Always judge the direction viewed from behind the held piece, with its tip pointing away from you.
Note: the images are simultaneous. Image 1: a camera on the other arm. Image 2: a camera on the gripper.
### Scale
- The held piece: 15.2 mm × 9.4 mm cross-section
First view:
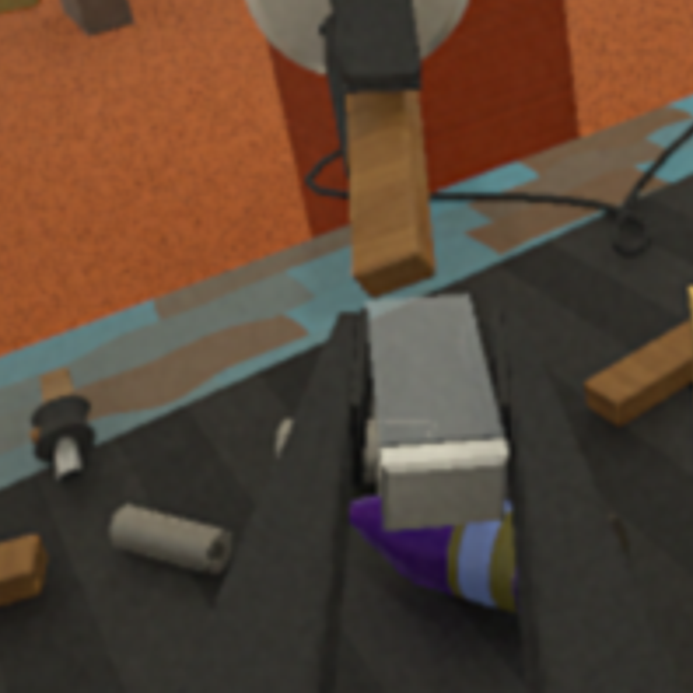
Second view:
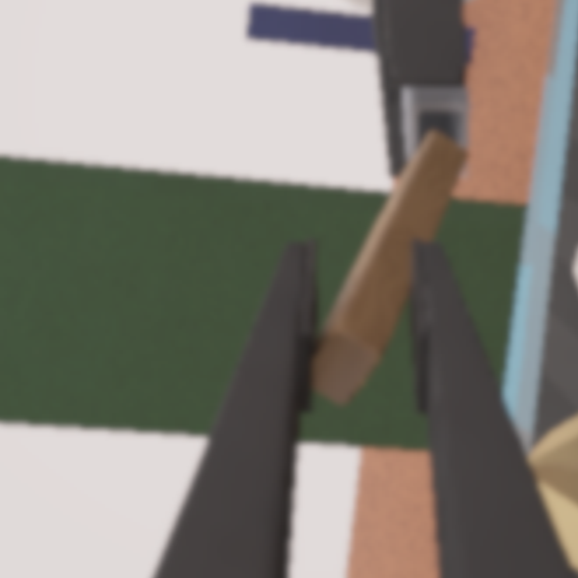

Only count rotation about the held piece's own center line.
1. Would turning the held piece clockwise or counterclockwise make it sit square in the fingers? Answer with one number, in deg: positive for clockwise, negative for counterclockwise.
-27
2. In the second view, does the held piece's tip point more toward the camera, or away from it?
Away
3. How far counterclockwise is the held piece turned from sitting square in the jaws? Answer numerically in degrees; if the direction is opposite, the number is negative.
-27
